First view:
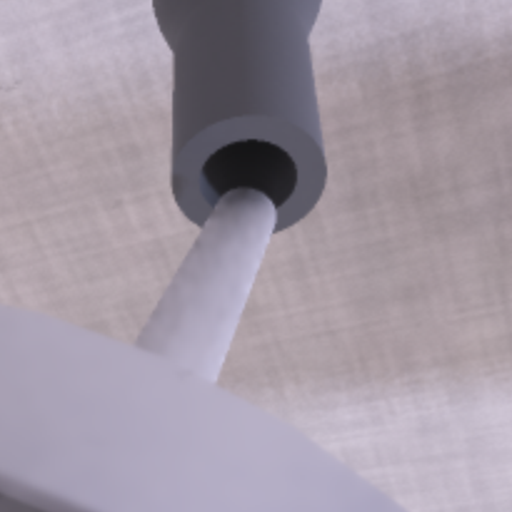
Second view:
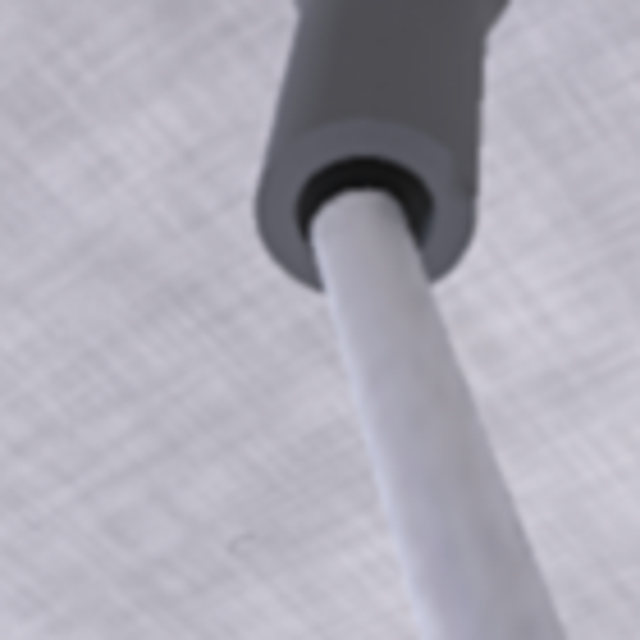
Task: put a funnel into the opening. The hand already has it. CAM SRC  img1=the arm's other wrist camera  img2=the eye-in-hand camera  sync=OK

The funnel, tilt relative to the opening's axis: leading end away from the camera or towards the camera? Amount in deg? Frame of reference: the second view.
5° towards
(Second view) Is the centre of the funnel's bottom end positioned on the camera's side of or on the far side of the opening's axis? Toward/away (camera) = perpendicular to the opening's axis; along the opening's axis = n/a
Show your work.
The second view: leading end at (357, 226), opening at (365, 214)
The first view: leading end at (245, 215), opening at (247, 179)
Let g be the gap along the axis, d the offset away from the second view's camera, and s the offset to the right in the second view
s ≈ -0.5 mm
In the second view it looks 0.9 mm out along the axis: 0.58 g + 0.82 d = 0.9
In the first view it looks 3.7 mm out along the axis: 0.58 g - 0.71 d - 0.4 s = 3.7
Solving: g = 4.0 mm, d = -1.7 mm
=> Camera's side
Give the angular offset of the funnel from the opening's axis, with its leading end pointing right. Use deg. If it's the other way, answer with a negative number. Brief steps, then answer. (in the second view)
Leading end at (357, 226)
30 mm back along its center line: (470, 573)
If it were straight, that would be at (319, 546)
The difference has a component of 156.1 px right
At about 17.75 px/mm, that's 156.1 / 17.75 = 8.8 mm
Its back end leans asin(8.8 / 30) = 17° that way, so its leading end points left
=> -17
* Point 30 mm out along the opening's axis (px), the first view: (259, 376)
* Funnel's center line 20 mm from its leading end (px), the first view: (201, 305)
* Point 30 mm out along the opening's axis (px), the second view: (330, 516)
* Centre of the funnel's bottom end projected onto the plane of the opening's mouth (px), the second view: (361, 193)
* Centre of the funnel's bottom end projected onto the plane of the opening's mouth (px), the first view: (244, 193)
